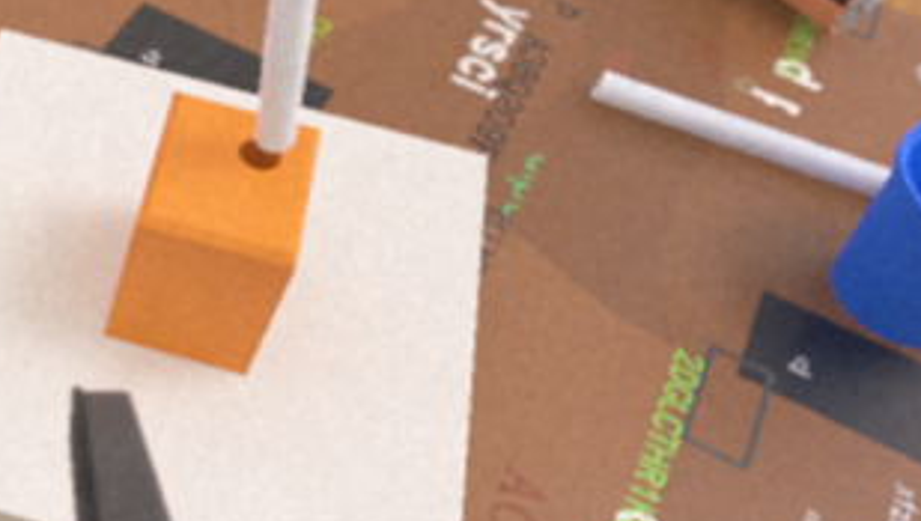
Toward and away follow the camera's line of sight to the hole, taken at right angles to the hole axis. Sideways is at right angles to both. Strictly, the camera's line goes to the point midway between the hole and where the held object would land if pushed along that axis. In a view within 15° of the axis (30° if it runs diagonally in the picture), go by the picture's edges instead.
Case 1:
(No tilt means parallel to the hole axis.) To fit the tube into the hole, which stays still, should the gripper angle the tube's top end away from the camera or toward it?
Angle the top end 6 degrees away from the camera.
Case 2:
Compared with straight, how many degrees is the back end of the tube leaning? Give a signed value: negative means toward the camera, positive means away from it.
-6°
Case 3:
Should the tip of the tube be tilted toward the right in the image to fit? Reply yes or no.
no
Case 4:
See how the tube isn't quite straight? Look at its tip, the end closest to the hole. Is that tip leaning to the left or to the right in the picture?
Right
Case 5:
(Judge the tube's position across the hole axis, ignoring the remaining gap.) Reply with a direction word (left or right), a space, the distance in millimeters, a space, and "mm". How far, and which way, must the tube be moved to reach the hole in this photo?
left 1.5 mm
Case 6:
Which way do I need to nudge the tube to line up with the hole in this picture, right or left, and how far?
Left, 1.5 mm
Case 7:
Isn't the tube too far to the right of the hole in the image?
Yes
